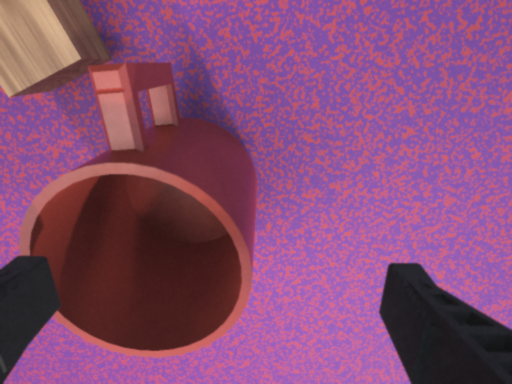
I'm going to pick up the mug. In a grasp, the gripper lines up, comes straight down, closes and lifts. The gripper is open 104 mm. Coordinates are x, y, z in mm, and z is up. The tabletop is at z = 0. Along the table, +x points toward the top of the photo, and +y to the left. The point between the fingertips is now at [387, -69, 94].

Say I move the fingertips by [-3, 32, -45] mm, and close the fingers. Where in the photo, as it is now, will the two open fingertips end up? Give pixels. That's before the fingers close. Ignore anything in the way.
[49, 222] and [276, 226]

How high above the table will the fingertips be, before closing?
49 mm

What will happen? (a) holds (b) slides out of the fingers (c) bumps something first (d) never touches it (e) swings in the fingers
a
